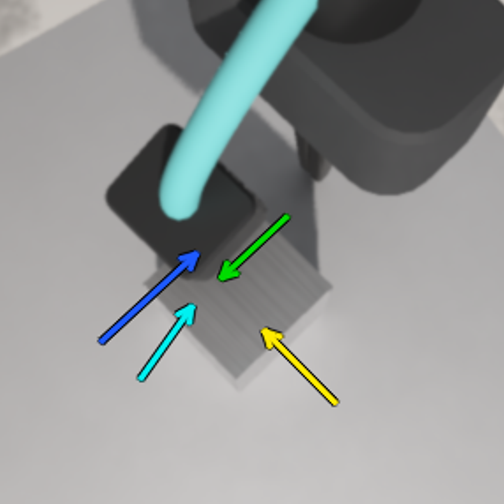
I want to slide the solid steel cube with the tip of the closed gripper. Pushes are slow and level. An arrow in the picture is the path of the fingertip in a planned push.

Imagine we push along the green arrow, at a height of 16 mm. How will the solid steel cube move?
It slides, and turns counterclockwise by about 20° (seen from above).
